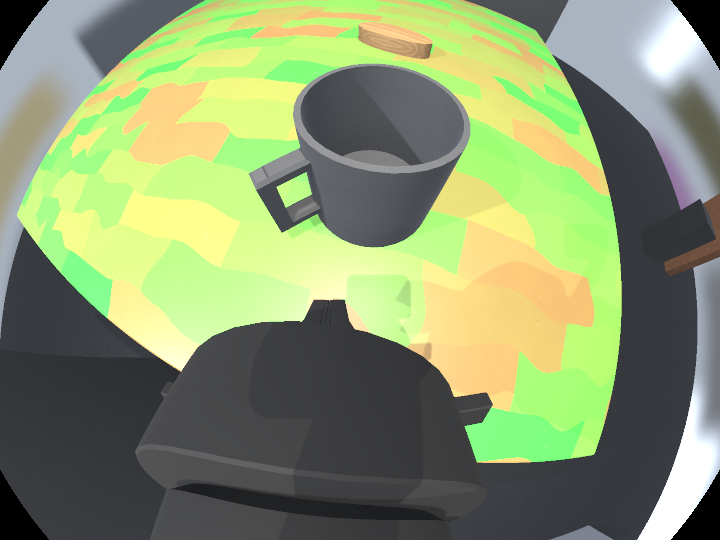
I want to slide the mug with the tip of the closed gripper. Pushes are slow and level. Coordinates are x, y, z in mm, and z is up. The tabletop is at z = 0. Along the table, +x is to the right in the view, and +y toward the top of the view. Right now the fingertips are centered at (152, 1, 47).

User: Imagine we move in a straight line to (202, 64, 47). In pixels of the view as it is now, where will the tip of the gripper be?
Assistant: (425, 192)

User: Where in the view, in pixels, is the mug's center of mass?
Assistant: (368, 167)

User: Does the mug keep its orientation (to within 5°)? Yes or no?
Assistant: No

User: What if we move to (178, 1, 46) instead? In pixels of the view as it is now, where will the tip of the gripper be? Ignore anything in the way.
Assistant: (387, 310)
